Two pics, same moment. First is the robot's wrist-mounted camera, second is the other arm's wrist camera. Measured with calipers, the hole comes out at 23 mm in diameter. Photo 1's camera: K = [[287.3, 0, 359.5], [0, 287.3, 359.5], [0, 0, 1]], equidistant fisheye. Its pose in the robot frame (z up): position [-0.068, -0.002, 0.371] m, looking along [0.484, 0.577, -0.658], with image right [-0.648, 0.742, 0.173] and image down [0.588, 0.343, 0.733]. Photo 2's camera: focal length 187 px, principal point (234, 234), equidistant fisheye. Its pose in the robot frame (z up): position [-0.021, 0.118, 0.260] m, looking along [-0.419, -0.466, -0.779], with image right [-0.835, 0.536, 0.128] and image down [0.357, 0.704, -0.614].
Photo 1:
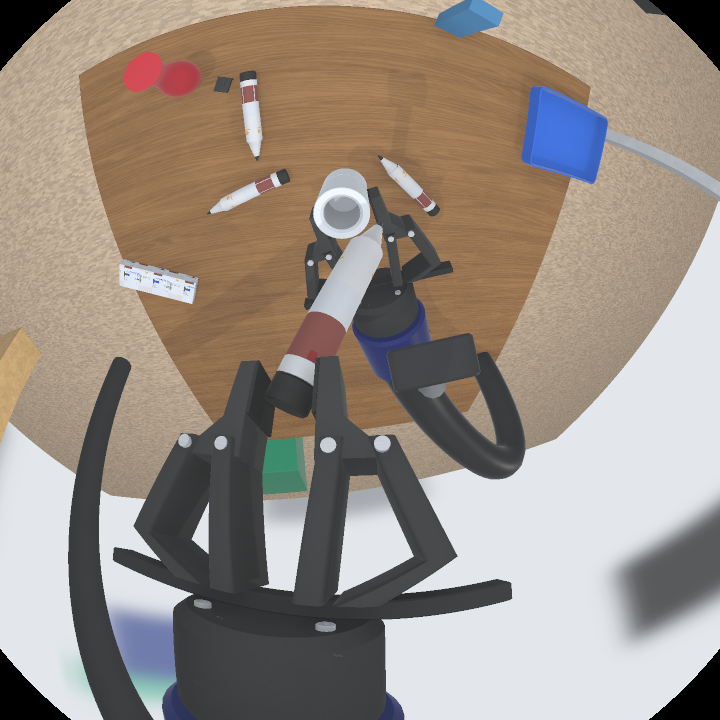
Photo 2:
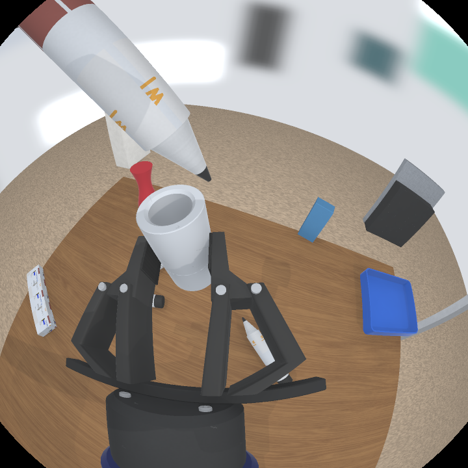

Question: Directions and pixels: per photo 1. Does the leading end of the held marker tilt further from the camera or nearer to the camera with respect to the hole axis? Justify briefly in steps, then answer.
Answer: Leading end at (381, 222)
50 mm back along its center line: (347, 283)
If it were straight, that would be at (389, 265)
The difference has a component of 22.7 px further from the camera
At about 1.88 px/mm, that's 22.7 / 1.88 = 12.1 mm
Its back end leans asin(12.1 / 50) = 14° that way, so its leading end points nearer to the camera
So: nearer
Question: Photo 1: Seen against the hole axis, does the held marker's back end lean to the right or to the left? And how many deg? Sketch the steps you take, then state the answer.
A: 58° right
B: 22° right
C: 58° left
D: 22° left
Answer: Leading end at (381, 222)
50 mm back along its center line: (347, 283)
If it were straight, that would be at (389, 265)
The difference has a component of 42.7 px to the left
At about 2.27 px/mm, that's 42.7 / 2.27 = 18.8 mm
Its back end leans asin(18.8 / 50) = 22° that way, so its leading end points to the right
So: D
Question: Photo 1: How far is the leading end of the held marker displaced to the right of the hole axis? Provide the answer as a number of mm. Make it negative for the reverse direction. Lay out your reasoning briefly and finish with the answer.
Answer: Leading end at (381, 222), hole at (341, 214)
Gap along the axis ≈ 16.6 mm
Pushed straight in, it lands at (379, 212)
Its miss has a component of 37.8 px to the right
Scale that way ≈ 1.63 px/mm
Offset = 37.8 / 1.63 = 23.2 mm
So: 23.2
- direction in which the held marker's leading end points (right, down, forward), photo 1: [0.36, -0.85, 0.39]
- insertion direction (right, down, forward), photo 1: [-0.01, -0.76, 0.65]
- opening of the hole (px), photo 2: (168, 205)
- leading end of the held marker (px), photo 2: (209, 180)
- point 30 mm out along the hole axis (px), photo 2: (150, 149)
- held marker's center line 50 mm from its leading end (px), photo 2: (115, 75)
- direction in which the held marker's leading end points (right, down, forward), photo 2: [0.45, 0.45, 0.77]
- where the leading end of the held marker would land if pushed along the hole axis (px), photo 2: (214, 211)
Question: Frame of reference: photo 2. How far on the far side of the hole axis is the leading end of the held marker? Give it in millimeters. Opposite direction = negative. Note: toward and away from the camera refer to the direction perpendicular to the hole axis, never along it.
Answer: -12.5
